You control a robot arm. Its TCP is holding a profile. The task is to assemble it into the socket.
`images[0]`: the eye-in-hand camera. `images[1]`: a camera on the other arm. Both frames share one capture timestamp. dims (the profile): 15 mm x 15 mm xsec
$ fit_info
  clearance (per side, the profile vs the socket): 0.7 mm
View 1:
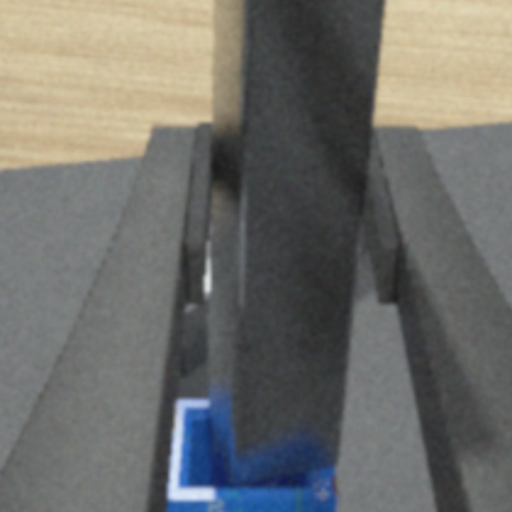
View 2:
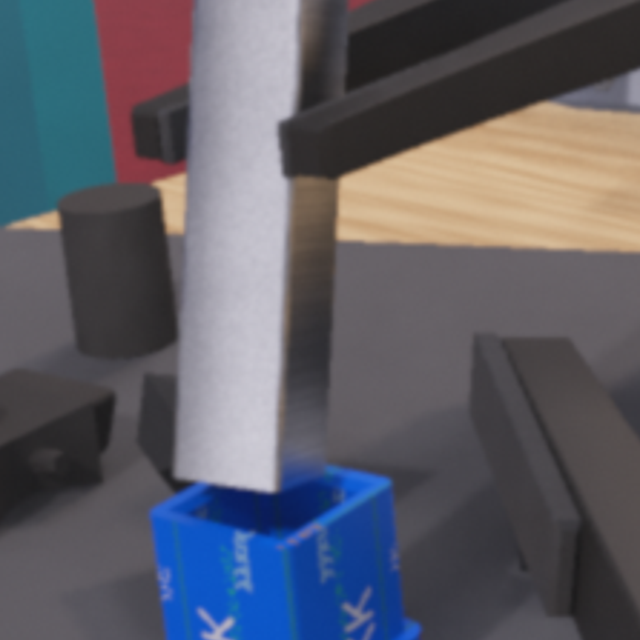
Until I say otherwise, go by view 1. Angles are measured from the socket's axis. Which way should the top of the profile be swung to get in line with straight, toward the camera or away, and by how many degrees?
Away from the camera, 15.4°
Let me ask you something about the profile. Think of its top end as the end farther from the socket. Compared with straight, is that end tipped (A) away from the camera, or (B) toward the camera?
B
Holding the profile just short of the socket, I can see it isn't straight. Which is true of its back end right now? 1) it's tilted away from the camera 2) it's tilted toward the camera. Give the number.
2
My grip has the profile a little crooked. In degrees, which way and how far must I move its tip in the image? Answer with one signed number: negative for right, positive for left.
-1.8°
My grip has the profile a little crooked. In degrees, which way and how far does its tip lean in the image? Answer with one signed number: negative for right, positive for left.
1.8°
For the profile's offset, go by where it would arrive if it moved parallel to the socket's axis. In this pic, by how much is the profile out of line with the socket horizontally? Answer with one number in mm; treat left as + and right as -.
-3 mm
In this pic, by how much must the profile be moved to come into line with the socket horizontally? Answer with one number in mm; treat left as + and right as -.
+3 mm
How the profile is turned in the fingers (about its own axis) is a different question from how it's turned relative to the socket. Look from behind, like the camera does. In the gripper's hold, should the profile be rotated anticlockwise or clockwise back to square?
It should be rotated clockwise by 13.6 degrees.
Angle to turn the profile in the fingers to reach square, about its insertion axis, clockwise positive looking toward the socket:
+13.6°
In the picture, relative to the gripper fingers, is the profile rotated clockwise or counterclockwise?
It's rotated counterclockwise.
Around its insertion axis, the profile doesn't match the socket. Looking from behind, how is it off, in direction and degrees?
Counter-clockwise by 13.8°
